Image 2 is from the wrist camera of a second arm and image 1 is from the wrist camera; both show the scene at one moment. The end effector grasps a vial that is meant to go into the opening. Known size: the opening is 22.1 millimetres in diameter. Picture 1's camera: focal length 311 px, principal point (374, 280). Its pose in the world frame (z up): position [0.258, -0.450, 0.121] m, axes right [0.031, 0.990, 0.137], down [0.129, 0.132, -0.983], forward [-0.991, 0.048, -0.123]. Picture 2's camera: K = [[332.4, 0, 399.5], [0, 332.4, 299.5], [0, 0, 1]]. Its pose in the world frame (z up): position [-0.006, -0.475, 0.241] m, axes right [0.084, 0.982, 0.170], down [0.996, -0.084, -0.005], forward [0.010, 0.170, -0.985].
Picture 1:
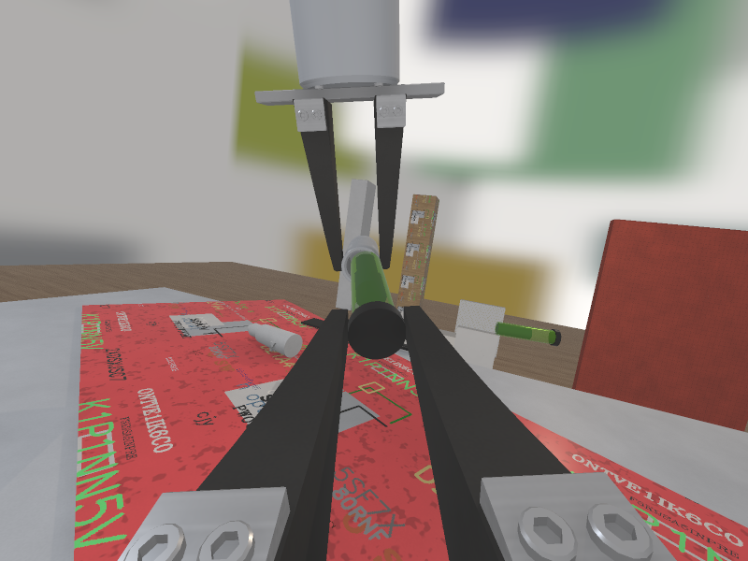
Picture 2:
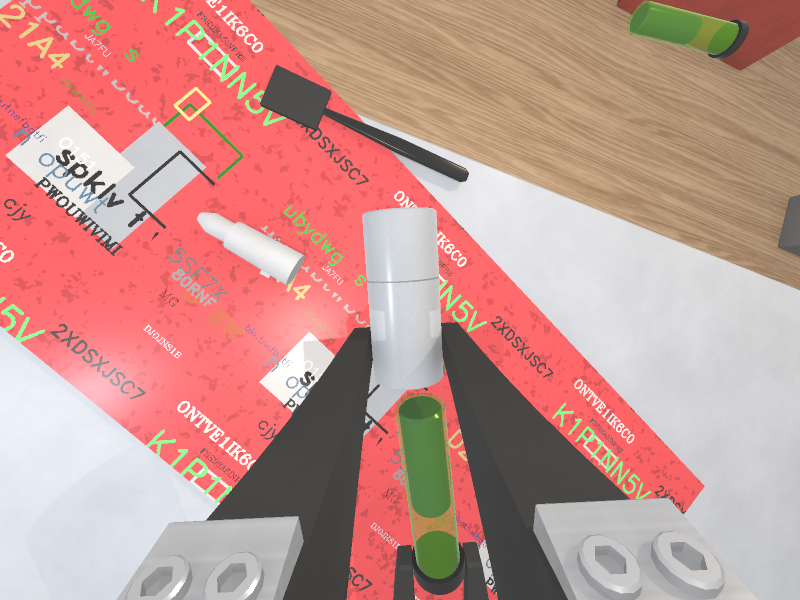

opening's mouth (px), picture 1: (361, 266)
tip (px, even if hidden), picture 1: (365, 265)
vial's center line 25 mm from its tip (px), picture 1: (367, 278)
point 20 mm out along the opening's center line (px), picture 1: (360, 273)
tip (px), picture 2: (419, 405)
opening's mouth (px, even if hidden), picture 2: (408, 376)
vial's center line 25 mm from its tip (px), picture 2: (425, 454)
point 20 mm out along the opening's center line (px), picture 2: (411, 419)
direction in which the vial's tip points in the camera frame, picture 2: [-0.12, -0.96, -0.27]
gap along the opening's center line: 11.8 mm
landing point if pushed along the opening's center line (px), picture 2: (418, 378)
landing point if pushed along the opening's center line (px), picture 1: (366, 261)

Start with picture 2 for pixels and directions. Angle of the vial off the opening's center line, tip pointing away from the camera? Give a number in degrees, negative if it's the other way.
-7.1

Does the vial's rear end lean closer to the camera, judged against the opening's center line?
no

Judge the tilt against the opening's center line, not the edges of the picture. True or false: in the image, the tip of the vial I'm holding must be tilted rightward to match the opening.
True

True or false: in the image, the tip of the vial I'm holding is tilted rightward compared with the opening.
False

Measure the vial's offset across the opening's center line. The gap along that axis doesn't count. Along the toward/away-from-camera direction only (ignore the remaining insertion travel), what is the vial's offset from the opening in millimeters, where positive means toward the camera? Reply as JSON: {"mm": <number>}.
{"mm": 3.4}

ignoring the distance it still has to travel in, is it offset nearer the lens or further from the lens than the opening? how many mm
nearer the lens, 3.4 mm

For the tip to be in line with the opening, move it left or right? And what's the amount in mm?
3.9 mm left

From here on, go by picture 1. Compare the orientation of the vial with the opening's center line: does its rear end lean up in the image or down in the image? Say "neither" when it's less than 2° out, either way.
down

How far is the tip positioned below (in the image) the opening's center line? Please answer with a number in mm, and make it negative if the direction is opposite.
-3.6

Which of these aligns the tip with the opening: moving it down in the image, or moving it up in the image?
down

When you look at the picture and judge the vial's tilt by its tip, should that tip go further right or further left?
The tip should go further right.

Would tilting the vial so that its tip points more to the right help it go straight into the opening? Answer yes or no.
yes
